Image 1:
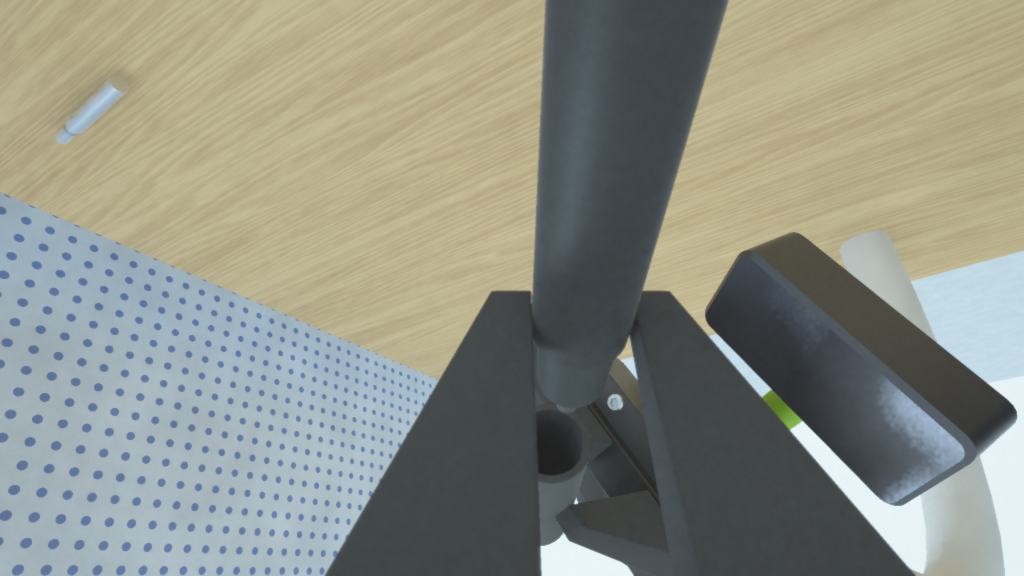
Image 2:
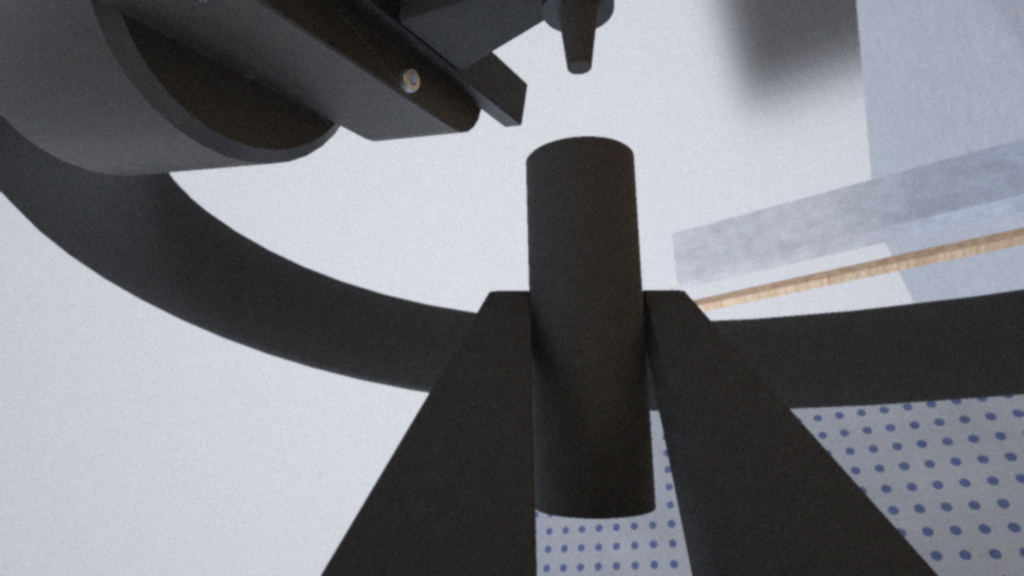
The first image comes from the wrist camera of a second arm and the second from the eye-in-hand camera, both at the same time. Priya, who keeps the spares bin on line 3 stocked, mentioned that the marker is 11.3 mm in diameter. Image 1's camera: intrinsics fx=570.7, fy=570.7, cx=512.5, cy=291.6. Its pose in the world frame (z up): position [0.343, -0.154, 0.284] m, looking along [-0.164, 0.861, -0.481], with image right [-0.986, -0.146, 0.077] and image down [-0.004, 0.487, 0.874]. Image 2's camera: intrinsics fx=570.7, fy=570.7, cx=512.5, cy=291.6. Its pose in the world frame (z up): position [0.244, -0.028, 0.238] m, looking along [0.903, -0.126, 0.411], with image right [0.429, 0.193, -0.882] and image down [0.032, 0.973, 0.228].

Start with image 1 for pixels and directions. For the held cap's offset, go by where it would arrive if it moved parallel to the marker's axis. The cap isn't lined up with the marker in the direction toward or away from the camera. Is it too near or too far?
Too near
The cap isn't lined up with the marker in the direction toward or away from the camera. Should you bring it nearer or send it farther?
Farther
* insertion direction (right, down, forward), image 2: [0.00, -0.98, 0.18]
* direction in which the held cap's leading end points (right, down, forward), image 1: [0.01, -0.59, -0.80]
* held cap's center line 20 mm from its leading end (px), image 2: [585, 300]
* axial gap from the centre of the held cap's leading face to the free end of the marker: 12 mm
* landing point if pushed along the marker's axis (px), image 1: [553, 411]
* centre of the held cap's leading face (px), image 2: [579, 159]
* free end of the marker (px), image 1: [566, 403]
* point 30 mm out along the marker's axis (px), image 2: [584, 279]
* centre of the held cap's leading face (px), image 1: [549, 441]
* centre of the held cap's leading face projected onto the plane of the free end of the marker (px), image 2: [577, 78]
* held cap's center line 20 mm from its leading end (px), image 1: [543, 478]
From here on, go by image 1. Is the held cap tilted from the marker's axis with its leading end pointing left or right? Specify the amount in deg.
1° right
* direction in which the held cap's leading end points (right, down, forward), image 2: [-0.02, -0.98, 0.18]
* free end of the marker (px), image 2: [579, 67]
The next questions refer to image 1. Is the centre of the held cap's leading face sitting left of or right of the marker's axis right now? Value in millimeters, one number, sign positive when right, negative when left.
-2
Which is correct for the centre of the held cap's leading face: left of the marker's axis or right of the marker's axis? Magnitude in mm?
2 mm left
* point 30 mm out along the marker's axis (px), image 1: [555, 469]
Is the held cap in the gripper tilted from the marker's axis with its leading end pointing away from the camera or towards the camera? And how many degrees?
1° towards
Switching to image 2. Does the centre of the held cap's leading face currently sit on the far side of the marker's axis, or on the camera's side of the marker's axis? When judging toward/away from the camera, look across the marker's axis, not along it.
far side
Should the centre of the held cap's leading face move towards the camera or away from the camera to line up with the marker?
towards
